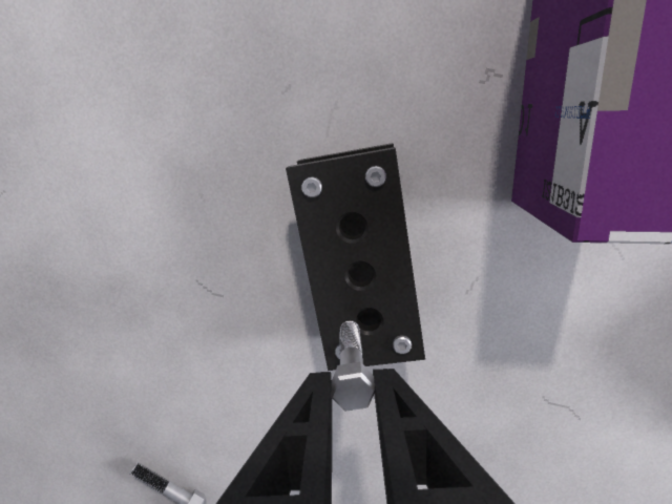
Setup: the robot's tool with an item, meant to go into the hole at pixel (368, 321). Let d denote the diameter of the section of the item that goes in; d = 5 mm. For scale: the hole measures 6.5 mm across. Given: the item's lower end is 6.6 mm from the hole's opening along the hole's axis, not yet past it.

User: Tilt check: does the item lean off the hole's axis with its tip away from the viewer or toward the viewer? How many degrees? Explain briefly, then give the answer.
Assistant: If it were straight, the item would be seen about 27° from end-on
It's seen about 26° from end-on
Its tail end leans 27 - 26 = 1° toward the viewer, so its tip points away from the viewer
Answer: away, 1°
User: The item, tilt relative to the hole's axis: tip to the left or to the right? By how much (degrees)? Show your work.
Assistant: Tip at [349, 329]
20 mm back along its center line: [352, 373]
If it were straight, that would be at [343, 373]
The difference has a component of 8.3 px to the right
At about 4.91 px/mm, that's 8.3 / 4.91 = 1.7 mm
Its tail end leans asin(1.7 / 20) = 5° that way, so its tip points to the left
Answer: left, 5°
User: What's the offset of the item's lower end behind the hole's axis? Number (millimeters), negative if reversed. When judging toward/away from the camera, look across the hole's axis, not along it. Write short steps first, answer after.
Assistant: Tip at [349, 329], hole at [368, 321]
Gap along the axis ≈ 6.6 mm
Pushed straight in, it lands at [351, 318]
Its miss has a component of 1.6 px toward the viewer
Scale that way ≈ 3.52 px/mm
Offset = 1.6 / 3.52 = 0.5 mm
Answer: -0.5
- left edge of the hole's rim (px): [356, 320]
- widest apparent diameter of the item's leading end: 20 px
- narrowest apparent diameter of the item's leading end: 18 px
